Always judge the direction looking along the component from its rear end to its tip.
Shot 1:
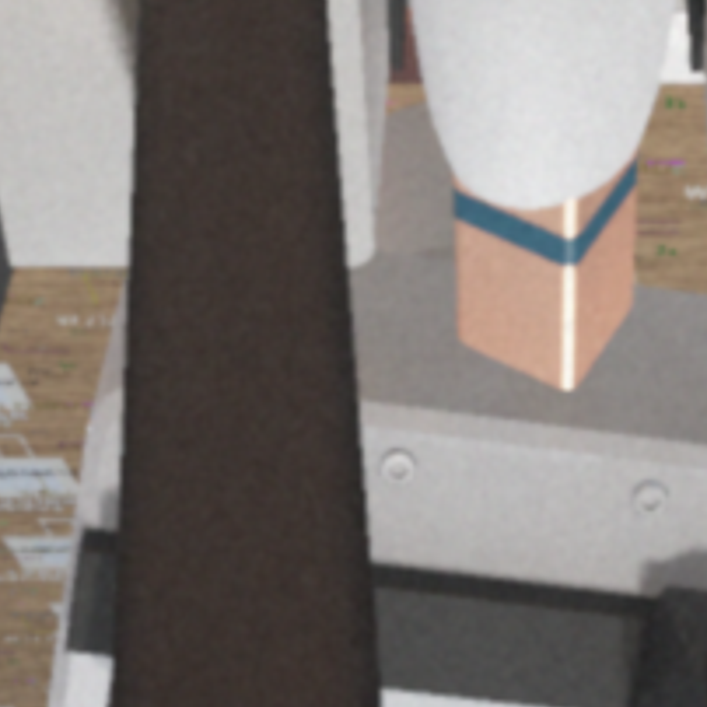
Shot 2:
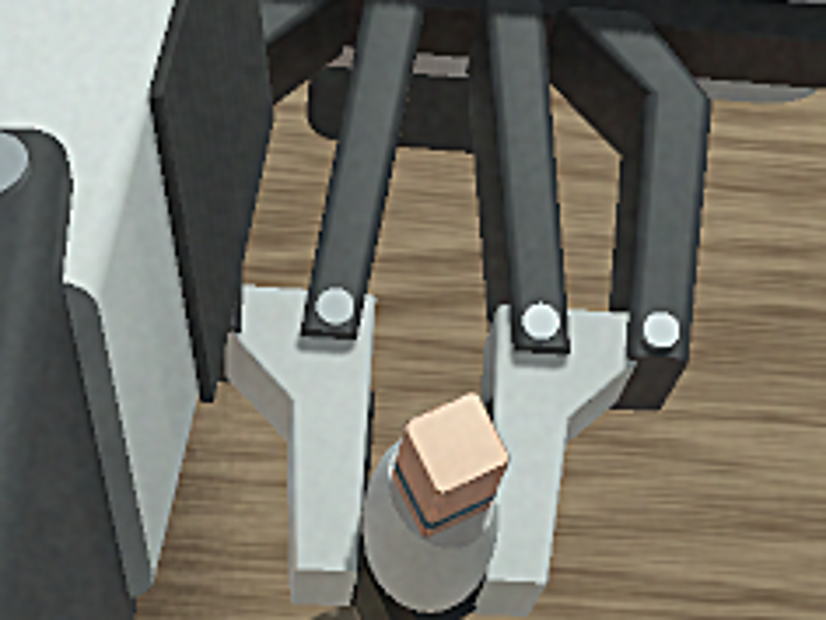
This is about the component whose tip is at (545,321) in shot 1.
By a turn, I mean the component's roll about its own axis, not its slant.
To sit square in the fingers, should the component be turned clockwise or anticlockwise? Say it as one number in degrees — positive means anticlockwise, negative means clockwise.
29
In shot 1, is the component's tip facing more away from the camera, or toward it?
Away
